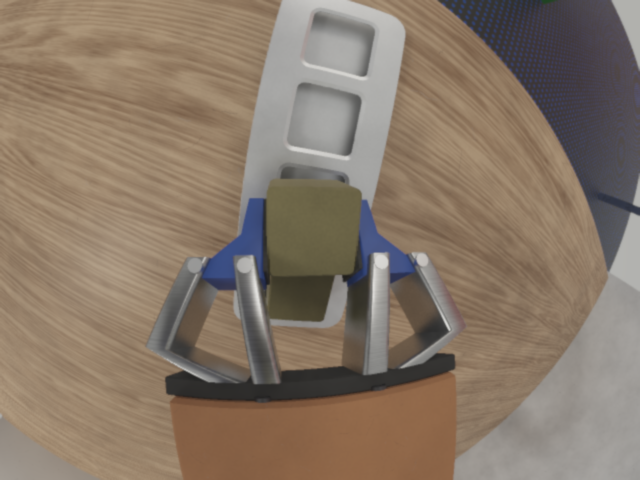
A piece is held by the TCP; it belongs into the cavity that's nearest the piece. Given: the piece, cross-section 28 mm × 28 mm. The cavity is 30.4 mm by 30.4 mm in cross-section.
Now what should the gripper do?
Swing the piece's back end 2 degrees down in the image, pivoting on its leading end. Roll it 8 degrees clockwise, as seen from its back end. Move the piece 4.4 mm right. Then slide it straight in.
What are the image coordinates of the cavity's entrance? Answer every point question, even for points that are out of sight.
(309, 203)
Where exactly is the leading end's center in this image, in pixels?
(304, 214)
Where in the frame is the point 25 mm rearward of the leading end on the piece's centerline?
(313, 232)
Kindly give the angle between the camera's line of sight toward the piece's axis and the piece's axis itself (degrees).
14 degrees
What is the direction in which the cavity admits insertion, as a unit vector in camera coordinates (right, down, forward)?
[-0.17, -0.36, 0.92]
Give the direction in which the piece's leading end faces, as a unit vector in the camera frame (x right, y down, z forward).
[-0.15, -0.32, 0.94]
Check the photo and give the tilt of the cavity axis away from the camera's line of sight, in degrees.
15 degrees
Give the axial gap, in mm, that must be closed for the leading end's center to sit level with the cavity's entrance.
Can't tell exactly when looking along the axis: about 11 to 24 mm. A look from the side would help.
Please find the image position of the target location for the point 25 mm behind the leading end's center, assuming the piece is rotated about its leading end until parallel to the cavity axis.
(314, 235)
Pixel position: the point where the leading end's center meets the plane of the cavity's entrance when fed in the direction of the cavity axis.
(300, 204)
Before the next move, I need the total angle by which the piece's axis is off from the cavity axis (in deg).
2 degrees
